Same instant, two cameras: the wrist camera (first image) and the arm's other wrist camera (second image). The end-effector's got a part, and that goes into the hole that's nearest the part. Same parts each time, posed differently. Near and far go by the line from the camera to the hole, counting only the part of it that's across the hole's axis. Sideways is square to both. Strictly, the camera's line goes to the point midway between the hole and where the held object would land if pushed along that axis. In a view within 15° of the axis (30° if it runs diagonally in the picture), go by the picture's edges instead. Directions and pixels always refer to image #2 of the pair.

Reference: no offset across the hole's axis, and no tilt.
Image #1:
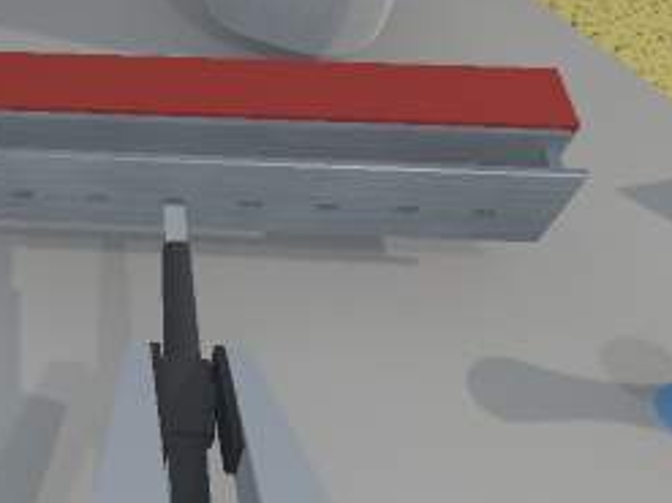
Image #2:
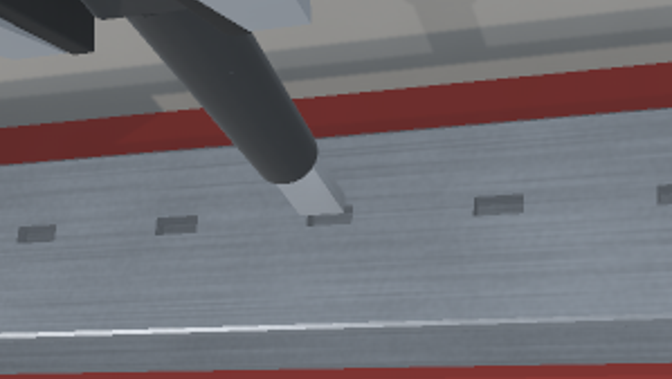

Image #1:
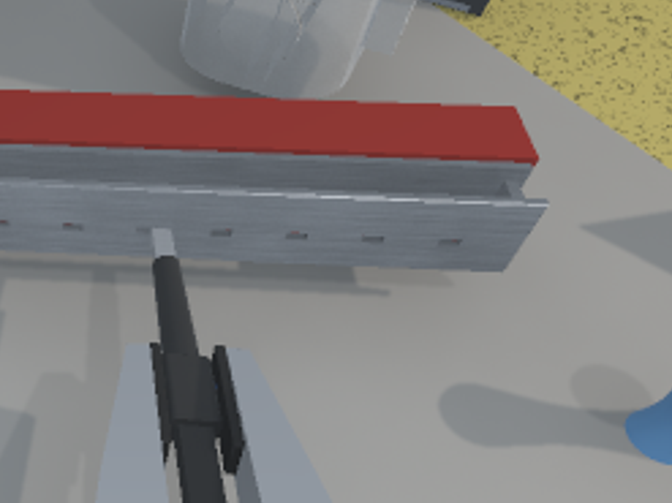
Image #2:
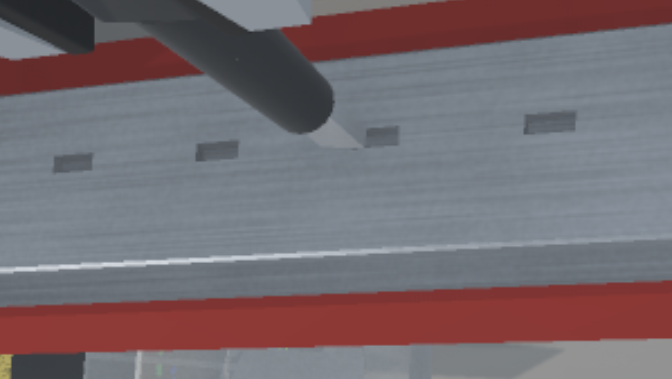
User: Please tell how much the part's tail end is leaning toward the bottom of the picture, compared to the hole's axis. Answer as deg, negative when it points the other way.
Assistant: 5
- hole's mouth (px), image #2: (375, 137)

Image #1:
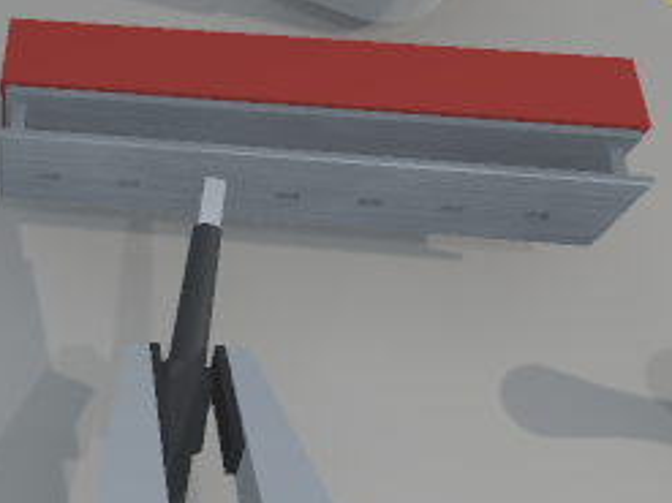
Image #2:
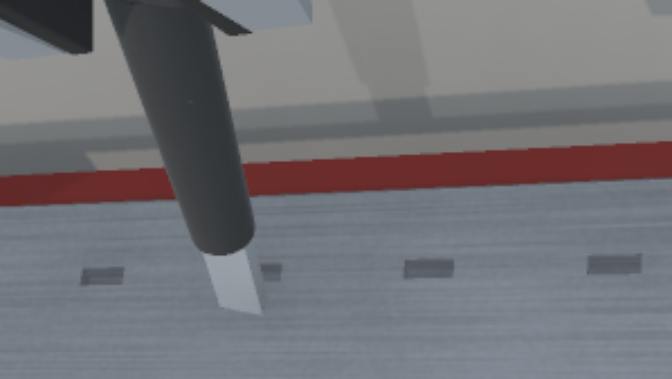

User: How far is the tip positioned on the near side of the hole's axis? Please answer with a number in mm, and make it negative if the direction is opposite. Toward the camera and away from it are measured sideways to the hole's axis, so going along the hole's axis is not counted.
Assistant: 3

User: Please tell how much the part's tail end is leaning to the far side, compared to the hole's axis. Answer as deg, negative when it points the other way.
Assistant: 5
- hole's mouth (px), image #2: (258, 272)

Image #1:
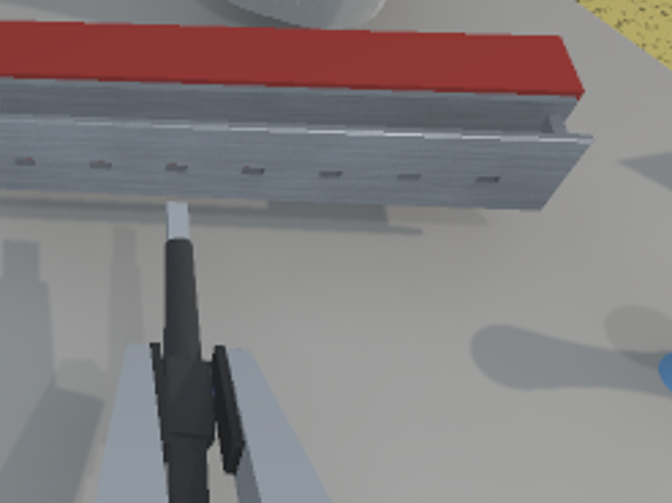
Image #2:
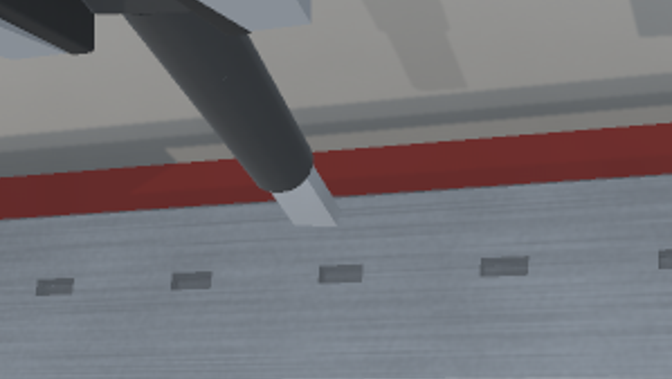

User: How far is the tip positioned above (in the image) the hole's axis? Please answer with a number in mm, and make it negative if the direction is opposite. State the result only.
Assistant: 3

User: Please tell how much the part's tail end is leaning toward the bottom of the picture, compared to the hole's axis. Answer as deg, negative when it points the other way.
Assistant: -2
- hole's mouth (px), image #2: (340, 274)

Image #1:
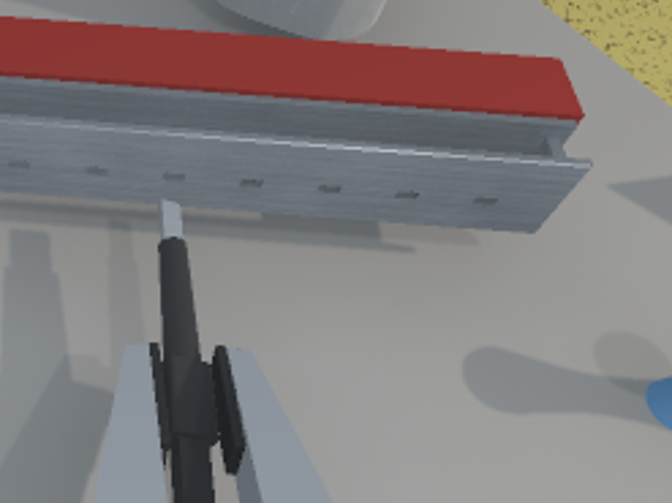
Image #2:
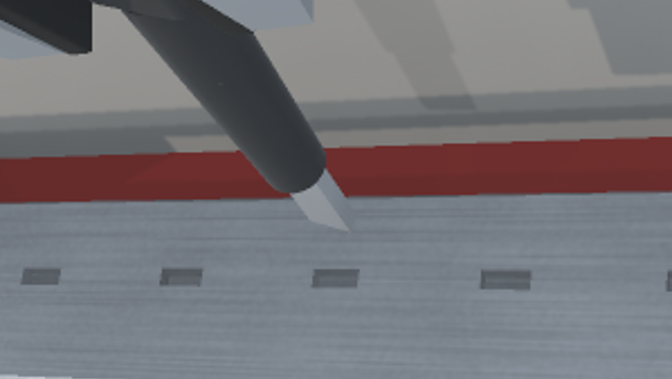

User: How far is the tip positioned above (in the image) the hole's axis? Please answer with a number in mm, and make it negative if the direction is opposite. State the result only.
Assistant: 5

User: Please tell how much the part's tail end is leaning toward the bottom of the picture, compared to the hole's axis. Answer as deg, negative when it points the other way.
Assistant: -2
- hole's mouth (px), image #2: (335, 278)
